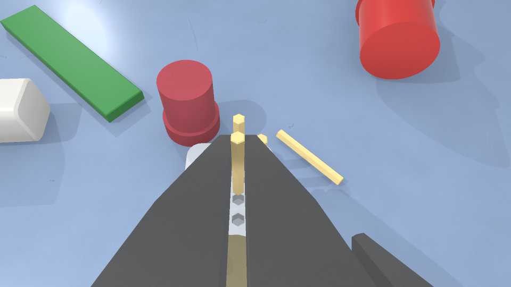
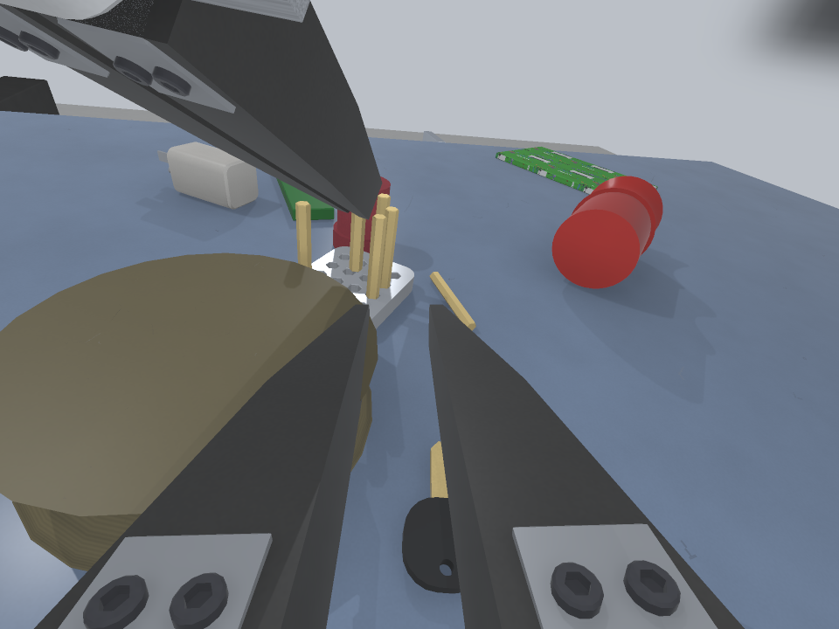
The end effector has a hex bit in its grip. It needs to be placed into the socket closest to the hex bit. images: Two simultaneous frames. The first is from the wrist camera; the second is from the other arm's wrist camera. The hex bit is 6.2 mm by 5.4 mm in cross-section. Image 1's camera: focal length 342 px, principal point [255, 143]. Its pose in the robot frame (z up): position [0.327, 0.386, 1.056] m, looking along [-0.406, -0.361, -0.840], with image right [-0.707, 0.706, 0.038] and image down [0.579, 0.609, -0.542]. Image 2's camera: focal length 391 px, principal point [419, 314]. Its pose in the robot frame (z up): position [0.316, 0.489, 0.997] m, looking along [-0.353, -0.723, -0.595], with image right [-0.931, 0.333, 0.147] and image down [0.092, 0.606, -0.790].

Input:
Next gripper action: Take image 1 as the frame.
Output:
It's lined up and straight, so slide it straight in.
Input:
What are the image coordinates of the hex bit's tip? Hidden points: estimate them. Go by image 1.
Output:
[238, 190]
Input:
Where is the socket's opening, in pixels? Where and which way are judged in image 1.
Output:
[238, 198]
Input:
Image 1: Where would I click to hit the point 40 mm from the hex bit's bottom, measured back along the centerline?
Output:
[237, 147]
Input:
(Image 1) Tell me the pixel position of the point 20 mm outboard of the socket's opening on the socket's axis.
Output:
[238, 181]
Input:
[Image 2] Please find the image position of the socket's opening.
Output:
[354, 287]
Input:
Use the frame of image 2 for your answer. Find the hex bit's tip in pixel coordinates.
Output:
[355, 269]
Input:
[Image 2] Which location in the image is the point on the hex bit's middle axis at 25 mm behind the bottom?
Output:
[358, 219]
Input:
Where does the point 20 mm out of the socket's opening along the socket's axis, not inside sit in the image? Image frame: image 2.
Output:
[356, 251]
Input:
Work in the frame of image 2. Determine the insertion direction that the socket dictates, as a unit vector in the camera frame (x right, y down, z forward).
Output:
[-0.15, 0.79, 0.59]
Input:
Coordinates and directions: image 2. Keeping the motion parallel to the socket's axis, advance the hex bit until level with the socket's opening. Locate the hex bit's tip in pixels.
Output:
[354, 287]
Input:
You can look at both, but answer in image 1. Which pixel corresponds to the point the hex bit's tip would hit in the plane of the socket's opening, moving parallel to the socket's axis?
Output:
[238, 198]
